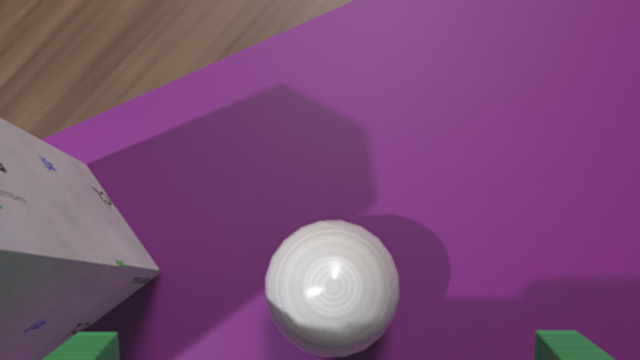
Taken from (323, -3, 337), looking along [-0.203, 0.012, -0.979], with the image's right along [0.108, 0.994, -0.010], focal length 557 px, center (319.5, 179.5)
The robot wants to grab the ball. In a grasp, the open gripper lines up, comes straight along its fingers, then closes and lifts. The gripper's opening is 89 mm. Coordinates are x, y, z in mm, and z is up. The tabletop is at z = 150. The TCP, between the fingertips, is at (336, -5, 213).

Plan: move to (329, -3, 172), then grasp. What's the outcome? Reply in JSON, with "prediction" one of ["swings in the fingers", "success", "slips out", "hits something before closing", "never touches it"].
{"prediction": "success"}

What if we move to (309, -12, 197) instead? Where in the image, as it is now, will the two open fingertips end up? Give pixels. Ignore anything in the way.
(109, 244) and (462, 242)

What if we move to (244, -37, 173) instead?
(54, 53) and (333, 51)

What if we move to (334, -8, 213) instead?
(104, 348) and (517, 346)

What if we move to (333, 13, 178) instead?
(227, 325) and (548, 323)

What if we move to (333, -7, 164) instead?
(168, 329) and (464, 327)

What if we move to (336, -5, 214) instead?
(117, 358) and (536, 357)
